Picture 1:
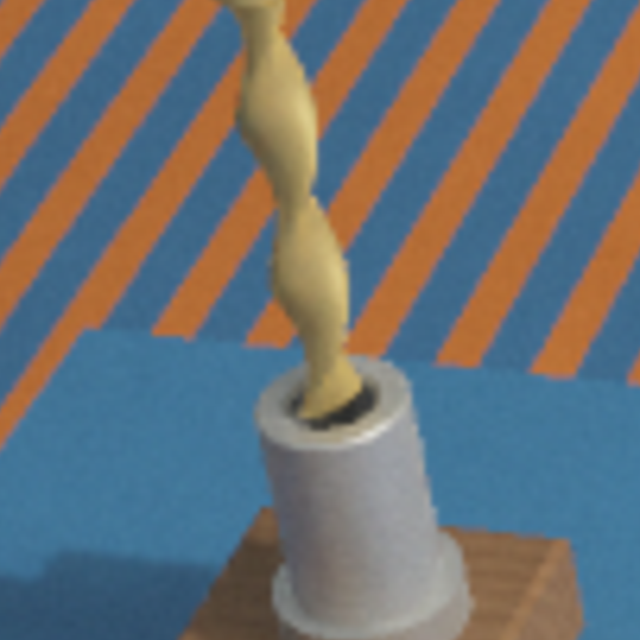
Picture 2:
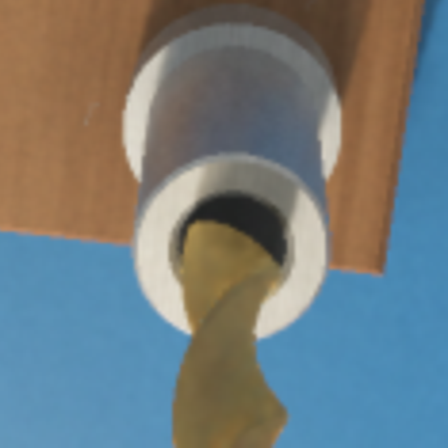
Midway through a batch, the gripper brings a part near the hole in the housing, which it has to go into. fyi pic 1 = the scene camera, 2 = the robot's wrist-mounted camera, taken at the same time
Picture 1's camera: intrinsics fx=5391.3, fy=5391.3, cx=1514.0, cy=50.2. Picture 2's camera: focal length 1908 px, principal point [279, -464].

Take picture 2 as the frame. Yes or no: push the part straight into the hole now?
Yes. It's lined up and straight, so slide it straight in.
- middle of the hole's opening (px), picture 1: [331, 399]
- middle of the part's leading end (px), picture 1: [331, 398]
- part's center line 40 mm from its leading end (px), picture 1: [265, 63]
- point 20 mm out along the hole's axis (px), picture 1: [298, 235]
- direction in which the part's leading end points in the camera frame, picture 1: [0.03, 0.83, 0.56]
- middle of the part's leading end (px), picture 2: [231, 251]
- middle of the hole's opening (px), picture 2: [231, 250]
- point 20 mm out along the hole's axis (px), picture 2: [231, 394]
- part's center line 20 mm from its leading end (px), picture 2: [230, 397]
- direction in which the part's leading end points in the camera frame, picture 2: [-0.02, -0.10, 0.99]
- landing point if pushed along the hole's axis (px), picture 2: [231, 250]
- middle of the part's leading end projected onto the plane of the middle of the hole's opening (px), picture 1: [331, 399]
